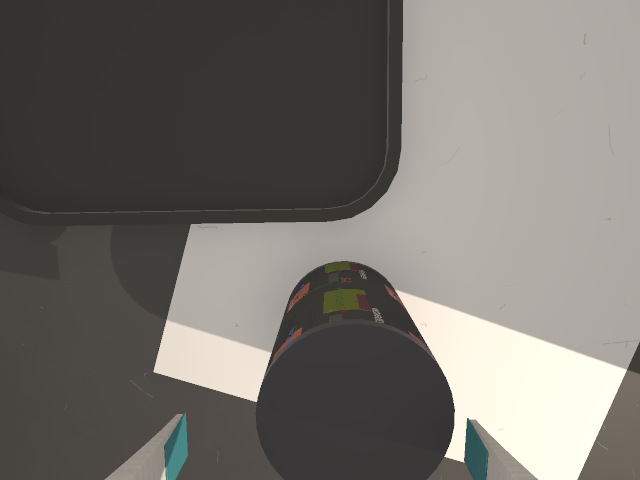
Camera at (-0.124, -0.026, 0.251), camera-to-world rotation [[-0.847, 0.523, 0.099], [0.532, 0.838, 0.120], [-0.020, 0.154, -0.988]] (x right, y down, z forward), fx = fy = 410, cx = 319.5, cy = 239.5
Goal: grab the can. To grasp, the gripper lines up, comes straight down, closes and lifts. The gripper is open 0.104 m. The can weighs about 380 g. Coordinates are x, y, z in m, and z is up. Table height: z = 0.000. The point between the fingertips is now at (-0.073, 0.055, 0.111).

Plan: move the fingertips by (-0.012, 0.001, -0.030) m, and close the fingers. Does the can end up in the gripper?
Yes

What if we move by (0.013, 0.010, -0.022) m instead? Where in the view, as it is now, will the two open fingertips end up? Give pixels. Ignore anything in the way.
(192, 434) and (432, 439)
